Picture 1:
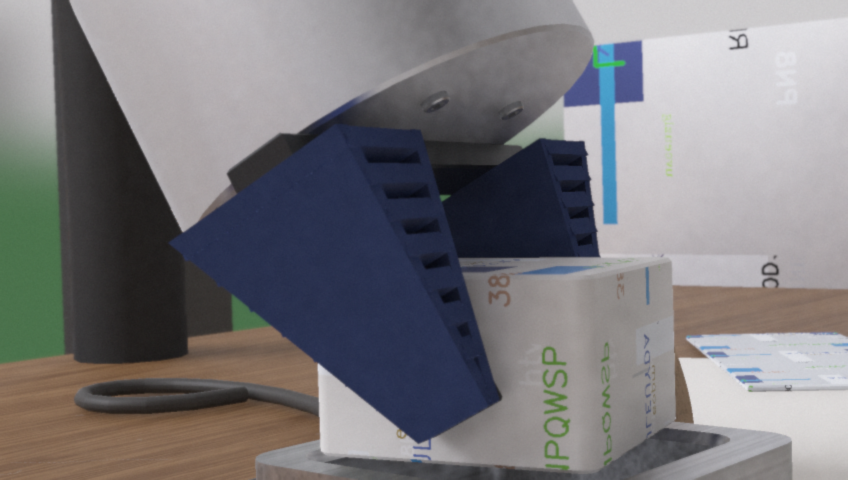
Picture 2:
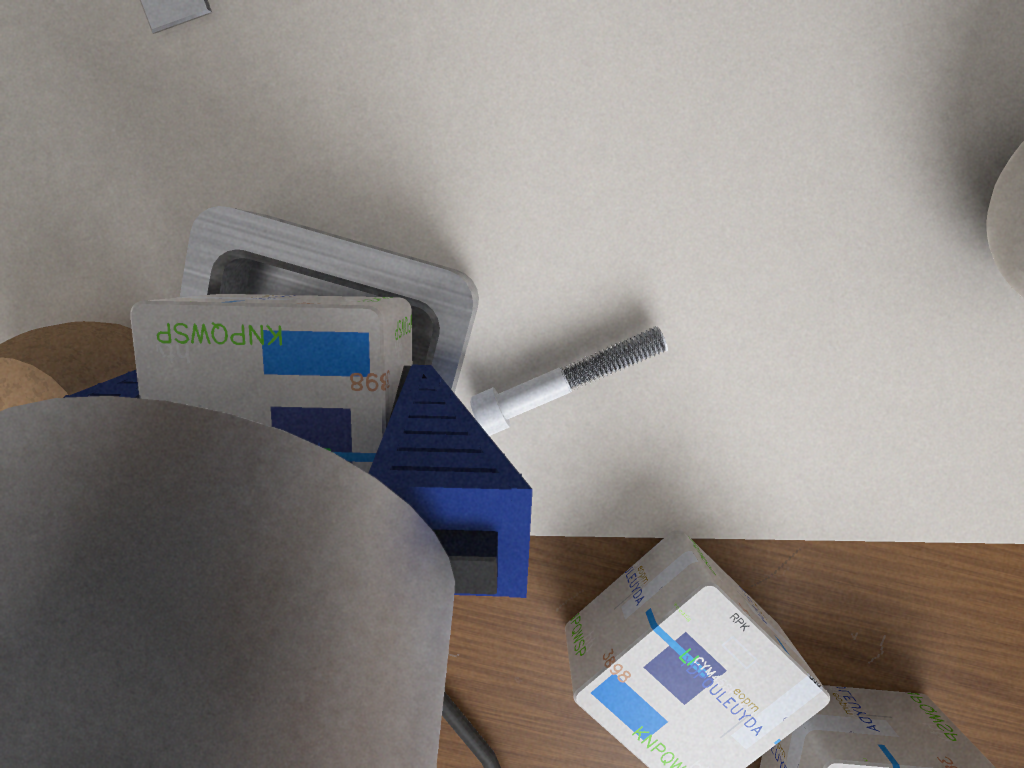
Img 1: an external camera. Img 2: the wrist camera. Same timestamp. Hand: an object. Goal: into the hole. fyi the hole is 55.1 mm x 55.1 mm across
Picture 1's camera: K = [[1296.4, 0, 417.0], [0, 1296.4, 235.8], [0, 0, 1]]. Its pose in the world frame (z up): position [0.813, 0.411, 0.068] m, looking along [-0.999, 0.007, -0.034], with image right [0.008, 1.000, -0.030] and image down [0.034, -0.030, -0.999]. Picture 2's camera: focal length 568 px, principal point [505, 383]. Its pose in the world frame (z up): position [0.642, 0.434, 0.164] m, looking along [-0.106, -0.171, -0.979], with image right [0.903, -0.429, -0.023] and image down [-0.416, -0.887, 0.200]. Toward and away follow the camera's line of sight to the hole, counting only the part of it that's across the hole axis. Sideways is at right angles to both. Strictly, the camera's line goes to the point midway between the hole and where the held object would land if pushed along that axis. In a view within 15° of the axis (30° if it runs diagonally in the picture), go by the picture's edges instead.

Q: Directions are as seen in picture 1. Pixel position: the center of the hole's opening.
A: [519, 446]
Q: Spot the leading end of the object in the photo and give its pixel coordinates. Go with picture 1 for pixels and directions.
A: [505, 437]
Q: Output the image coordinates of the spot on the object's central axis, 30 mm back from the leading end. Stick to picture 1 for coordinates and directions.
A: [501, 270]
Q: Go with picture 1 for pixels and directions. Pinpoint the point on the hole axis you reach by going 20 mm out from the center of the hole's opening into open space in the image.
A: [516, 336]
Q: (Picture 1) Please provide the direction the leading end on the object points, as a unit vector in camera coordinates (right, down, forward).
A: [0.03, 1.00, 0.03]
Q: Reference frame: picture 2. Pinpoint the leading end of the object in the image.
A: [315, 394]
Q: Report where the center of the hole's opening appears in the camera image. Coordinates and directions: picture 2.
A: [307, 386]
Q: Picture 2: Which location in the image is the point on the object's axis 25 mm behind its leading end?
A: [274, 419]
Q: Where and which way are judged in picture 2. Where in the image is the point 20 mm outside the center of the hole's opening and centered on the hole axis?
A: [275, 404]
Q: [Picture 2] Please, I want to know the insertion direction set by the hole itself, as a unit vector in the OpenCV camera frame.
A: [0.02, -0.20, 0.98]
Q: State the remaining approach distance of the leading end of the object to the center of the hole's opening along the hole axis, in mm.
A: 2.2 mm
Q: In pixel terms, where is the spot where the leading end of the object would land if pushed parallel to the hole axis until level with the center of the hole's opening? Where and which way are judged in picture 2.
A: [318, 392]
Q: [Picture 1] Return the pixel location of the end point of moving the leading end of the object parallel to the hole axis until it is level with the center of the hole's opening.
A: [506, 448]
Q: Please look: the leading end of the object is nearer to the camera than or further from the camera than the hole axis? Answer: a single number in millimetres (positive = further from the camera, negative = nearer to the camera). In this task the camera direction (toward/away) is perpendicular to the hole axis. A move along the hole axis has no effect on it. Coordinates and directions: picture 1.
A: -2.0
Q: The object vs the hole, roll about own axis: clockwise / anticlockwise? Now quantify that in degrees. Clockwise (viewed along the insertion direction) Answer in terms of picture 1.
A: anticlockwise, 15 degrees
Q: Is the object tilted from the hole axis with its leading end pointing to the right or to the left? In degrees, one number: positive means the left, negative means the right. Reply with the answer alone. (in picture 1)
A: 0
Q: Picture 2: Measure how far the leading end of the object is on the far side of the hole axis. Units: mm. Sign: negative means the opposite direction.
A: -1.6
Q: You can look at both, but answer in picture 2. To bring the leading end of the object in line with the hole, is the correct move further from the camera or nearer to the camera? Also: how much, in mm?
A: further, 1.6 mm
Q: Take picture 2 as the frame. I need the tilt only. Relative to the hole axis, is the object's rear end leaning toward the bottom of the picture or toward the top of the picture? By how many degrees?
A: 0 degrees
